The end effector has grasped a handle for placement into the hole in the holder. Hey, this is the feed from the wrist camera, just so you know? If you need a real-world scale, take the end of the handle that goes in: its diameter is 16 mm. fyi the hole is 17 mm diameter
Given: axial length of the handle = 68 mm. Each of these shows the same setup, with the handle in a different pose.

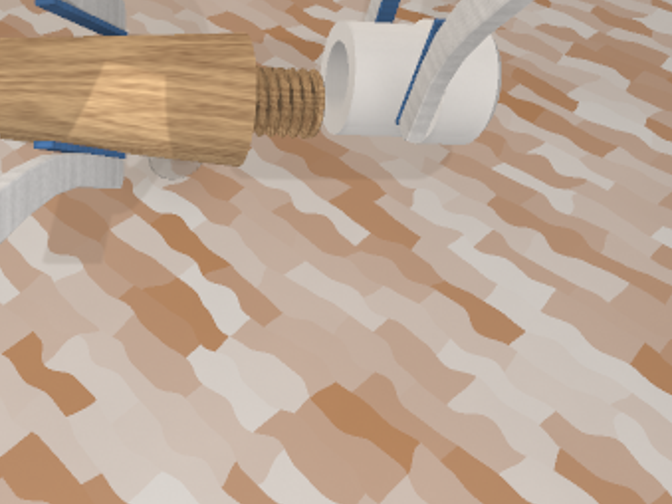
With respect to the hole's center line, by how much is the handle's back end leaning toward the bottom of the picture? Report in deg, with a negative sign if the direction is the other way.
-1
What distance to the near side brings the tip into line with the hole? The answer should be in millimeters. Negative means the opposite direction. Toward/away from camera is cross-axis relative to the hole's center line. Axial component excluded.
-4.4
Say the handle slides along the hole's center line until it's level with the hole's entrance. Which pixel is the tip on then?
(340, 105)
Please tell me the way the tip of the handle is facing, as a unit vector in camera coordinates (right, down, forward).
[0.98, 0.02, 0.21]

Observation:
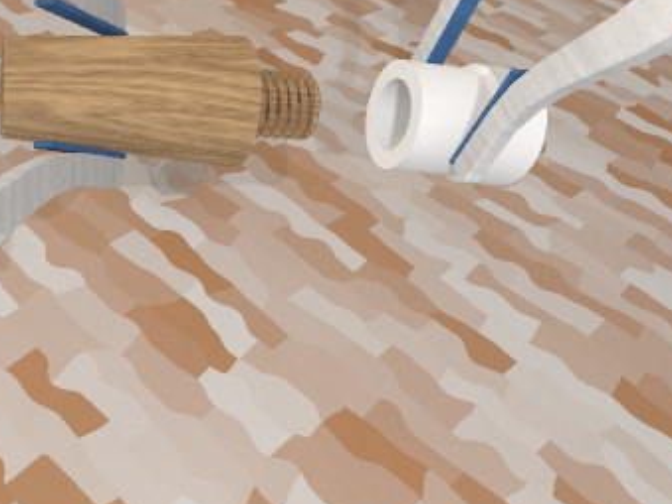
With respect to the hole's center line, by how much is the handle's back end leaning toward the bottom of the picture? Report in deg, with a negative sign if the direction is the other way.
3
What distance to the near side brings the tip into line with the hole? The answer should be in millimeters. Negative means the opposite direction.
2.7
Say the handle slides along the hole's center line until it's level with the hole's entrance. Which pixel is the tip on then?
(385, 116)
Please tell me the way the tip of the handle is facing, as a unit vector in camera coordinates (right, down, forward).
[0.94, 0.01, 0.33]

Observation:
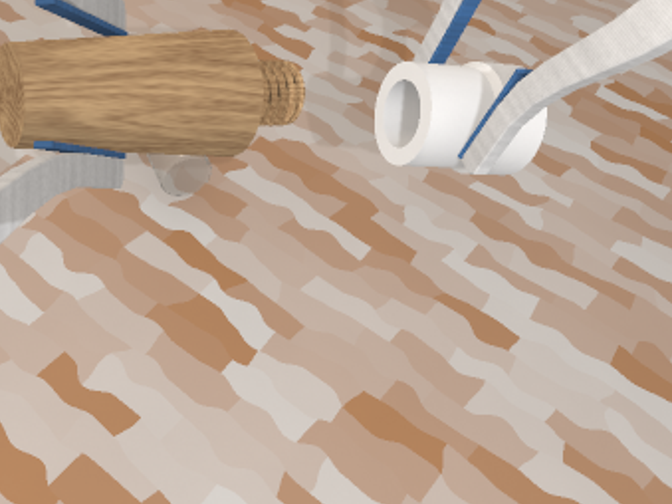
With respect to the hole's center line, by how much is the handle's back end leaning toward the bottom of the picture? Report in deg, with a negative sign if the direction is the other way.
4
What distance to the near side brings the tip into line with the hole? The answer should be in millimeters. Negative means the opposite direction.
5.8
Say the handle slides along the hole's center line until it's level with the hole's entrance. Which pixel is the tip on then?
(390, 100)
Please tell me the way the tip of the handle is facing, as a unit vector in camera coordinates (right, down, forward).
[0.85, -0.09, 0.52]

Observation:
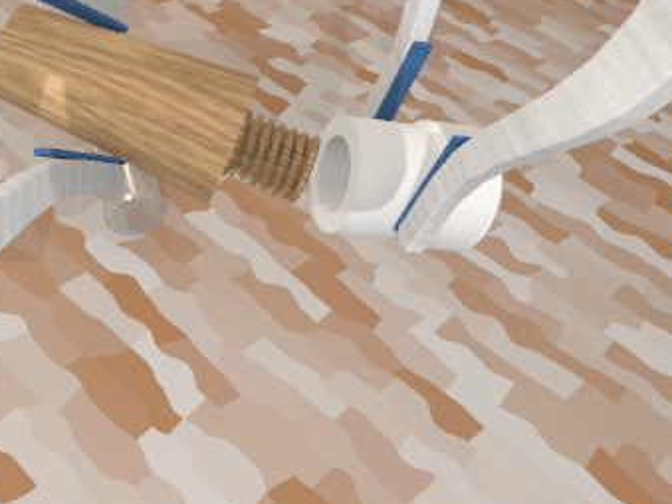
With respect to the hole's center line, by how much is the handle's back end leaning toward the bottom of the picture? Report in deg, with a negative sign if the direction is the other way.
-16
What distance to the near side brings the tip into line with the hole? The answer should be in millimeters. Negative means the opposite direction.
0.4
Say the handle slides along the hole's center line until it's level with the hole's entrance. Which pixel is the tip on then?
(332, 174)
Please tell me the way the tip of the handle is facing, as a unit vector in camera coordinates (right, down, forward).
[0.93, 0.37, 0.06]

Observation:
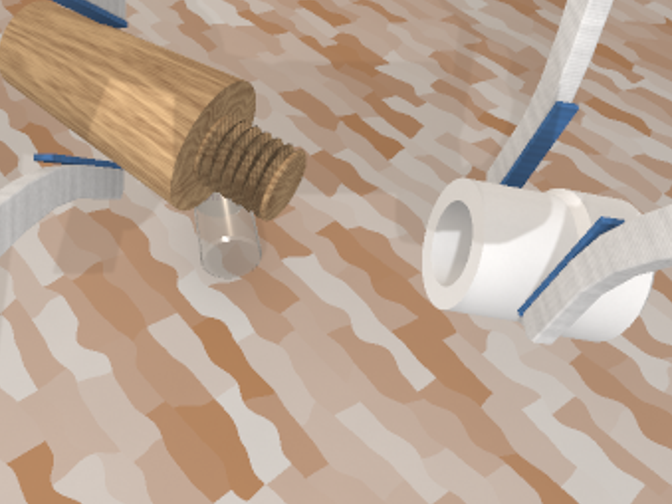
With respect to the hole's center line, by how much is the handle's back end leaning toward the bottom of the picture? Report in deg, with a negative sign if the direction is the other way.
-19
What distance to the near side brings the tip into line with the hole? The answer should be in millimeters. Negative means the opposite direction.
4.4
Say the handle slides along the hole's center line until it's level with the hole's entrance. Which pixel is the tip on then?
(446, 216)
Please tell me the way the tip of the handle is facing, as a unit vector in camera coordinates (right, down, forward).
[0.81, 0.48, -0.33]

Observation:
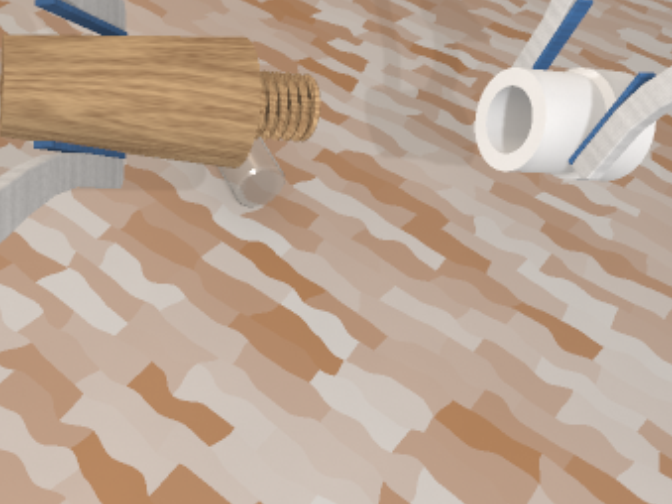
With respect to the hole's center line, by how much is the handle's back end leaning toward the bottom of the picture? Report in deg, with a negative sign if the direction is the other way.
0
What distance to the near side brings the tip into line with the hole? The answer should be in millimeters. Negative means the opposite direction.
3.8
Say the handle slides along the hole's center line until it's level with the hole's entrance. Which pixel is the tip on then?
(498, 121)
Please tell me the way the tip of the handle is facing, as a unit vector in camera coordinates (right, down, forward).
[0.95, 0.02, 0.32]

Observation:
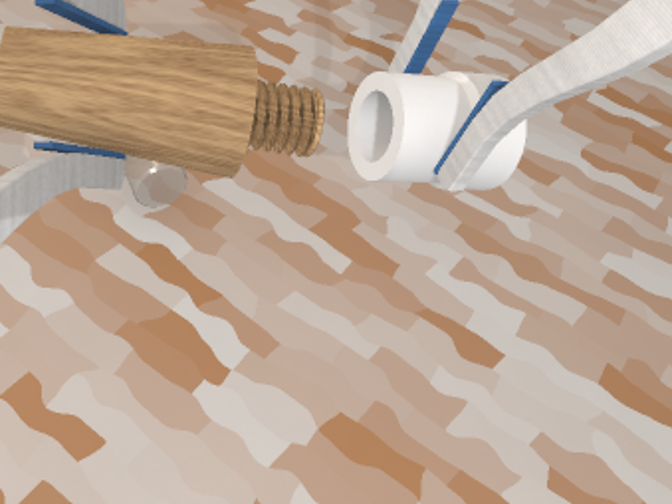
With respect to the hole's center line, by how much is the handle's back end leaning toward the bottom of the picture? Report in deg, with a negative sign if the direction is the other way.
-5
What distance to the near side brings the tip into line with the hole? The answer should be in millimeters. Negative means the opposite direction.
-4.2
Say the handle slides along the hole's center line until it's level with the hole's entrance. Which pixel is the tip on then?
(382, 127)
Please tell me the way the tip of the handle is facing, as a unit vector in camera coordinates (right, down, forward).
[0.97, 0.12, 0.20]

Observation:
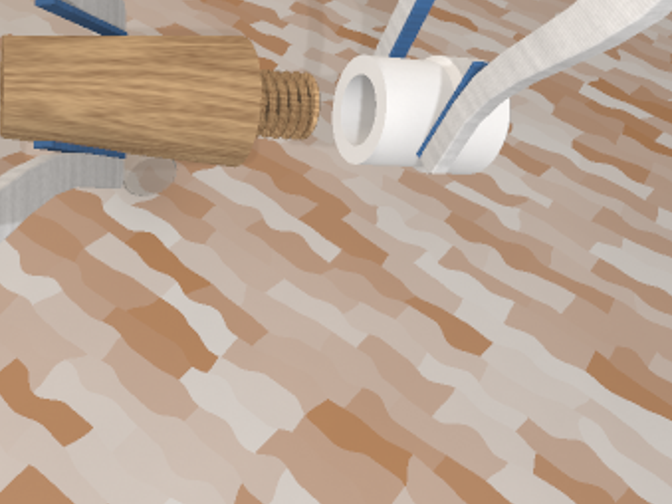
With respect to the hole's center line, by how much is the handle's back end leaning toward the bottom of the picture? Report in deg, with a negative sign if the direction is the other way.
0
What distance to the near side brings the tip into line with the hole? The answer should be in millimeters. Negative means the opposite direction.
0.0
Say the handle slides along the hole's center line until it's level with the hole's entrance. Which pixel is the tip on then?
(357, 110)
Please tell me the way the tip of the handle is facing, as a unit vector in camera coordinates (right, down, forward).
[0.94, 0.01, 0.33]
